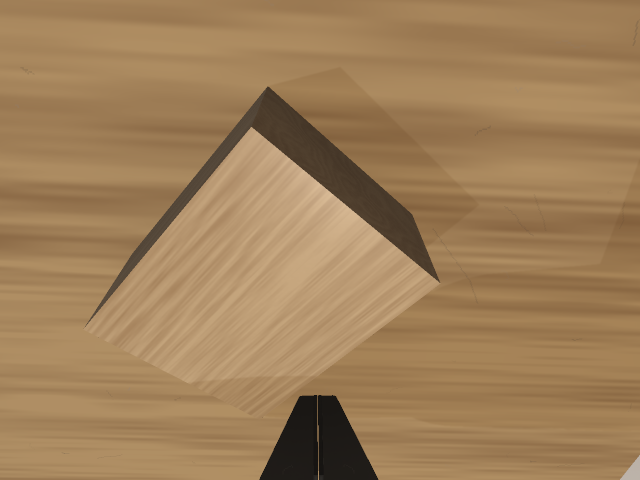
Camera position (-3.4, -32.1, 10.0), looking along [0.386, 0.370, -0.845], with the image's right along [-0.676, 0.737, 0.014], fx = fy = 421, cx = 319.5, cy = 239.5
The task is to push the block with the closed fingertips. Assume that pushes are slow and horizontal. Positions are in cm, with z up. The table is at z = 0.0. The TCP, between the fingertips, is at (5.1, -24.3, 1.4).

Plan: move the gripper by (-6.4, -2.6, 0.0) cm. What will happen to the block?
It slides, and turns counterclockwise by about 15° (seen from above).

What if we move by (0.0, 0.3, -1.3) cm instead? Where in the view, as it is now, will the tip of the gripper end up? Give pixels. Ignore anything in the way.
(324, 370)

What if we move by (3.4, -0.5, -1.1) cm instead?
(244, 413)
